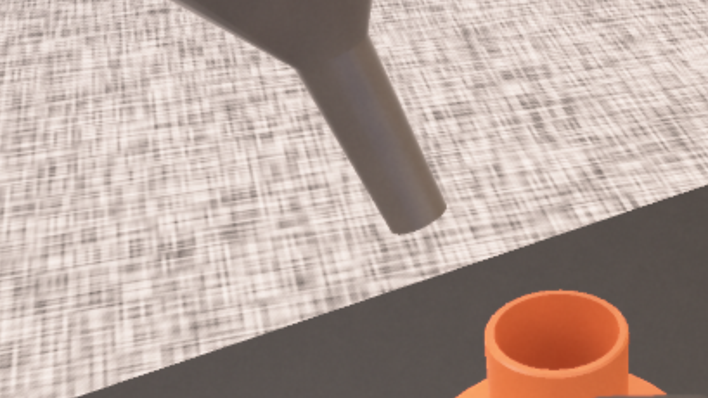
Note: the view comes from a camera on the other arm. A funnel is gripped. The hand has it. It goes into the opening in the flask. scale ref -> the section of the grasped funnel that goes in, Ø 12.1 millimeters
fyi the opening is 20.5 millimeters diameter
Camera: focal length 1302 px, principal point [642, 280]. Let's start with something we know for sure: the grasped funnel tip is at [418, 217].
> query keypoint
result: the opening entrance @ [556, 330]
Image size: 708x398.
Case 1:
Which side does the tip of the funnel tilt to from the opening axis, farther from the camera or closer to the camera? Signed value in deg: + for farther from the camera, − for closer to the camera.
-9

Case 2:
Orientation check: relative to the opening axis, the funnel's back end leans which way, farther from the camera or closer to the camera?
farther

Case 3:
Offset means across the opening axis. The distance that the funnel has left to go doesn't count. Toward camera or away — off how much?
7.4 mm away from the camera.

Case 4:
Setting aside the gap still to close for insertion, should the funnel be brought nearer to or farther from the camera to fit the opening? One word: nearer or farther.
nearer

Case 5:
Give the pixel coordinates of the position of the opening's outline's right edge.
[619, 326]

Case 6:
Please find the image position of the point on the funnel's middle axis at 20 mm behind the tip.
[360, 106]

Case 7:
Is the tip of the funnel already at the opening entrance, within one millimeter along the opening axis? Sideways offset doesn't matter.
no

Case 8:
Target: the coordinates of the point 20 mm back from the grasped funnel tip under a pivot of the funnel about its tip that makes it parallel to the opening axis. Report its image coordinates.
[407, 103]

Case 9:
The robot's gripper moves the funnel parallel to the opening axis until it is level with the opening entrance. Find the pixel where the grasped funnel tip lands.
[428, 312]
